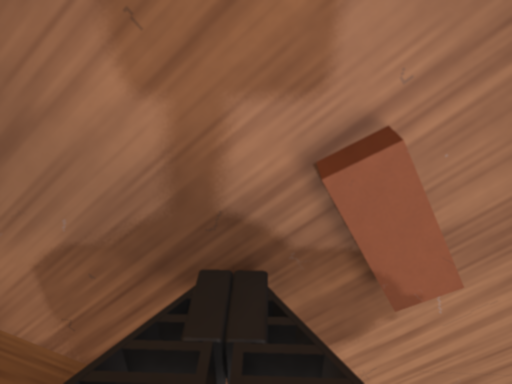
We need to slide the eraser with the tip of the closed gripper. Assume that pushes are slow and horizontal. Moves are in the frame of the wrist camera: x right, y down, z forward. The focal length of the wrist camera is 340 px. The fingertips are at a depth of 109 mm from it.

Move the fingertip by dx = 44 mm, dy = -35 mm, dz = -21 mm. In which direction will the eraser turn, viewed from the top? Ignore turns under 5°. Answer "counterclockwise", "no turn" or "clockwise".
clockwise

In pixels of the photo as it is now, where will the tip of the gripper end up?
(399, 178)

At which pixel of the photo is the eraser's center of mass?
(392, 226)
